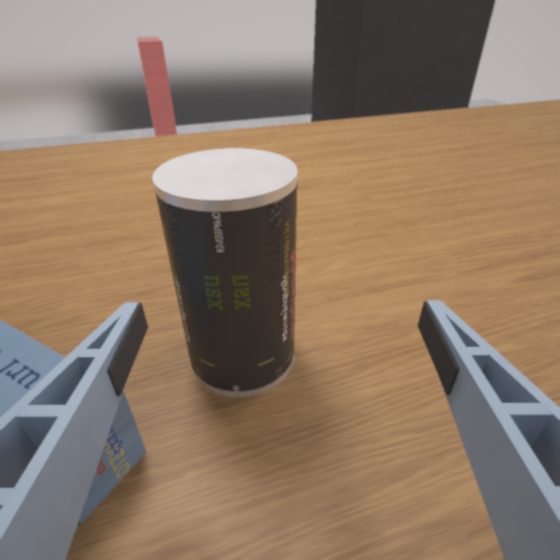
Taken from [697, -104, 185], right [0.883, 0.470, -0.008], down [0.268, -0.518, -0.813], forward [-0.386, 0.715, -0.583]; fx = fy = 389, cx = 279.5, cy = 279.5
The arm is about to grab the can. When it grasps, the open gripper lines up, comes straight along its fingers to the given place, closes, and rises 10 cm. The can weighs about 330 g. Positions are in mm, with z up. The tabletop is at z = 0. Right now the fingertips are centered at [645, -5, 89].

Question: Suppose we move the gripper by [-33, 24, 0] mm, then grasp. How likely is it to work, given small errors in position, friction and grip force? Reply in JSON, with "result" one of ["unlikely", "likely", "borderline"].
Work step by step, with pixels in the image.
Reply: Open fingertips: [127, 262] and [356, 260]
Their height above the table: 89 mm
Way in: clear.
The fingers overlap it by 6 mm from their tips.
They only catch its edge, so the first finger pushes it aside.
Answer: {"result": "unlikely"}

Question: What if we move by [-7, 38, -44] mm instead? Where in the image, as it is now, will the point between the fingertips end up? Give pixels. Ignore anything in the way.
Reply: [305, 332]

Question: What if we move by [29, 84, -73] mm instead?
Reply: [388, 340]

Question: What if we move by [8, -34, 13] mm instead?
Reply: [253, 357]

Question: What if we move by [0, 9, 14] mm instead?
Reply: [293, 271]
